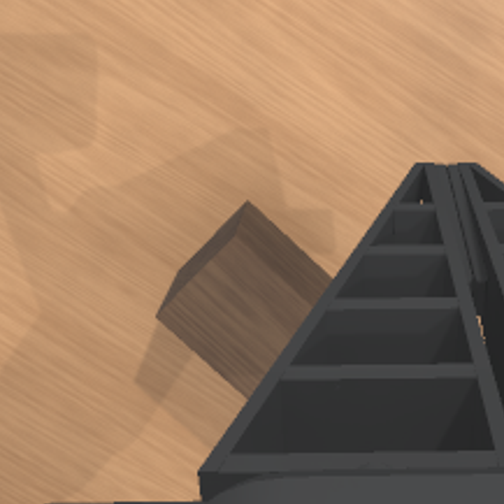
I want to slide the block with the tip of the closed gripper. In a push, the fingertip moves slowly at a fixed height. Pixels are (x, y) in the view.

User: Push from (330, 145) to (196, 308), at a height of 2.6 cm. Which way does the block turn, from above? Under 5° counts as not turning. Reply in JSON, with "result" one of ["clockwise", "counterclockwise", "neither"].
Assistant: {"result": "counterclockwise"}
